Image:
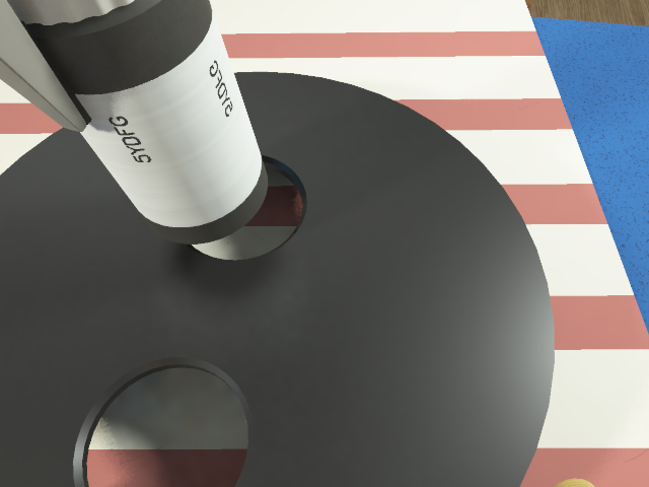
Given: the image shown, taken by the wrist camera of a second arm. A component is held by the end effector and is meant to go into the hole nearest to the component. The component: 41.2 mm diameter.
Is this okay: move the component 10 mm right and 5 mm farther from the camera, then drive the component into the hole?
Not yet. Swing the component's rear end 6° right, pivoting on its bottom. Then make that move, and slide it straight in.
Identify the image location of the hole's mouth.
(239, 203)
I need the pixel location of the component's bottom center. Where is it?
(207, 193)
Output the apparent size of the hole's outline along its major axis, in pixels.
126 px
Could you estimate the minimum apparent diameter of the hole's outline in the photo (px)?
99 px
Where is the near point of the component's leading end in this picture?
(219, 238)
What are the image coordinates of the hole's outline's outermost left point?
(177, 220)
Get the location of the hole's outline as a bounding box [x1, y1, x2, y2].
[176, 156, 302, 257]
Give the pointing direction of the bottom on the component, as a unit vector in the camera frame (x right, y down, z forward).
[0.12, 0.52, 0.85]
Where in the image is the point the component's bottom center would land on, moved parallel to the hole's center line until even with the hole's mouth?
(216, 221)
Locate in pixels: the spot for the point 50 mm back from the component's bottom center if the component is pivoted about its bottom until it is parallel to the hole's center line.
(164, 65)
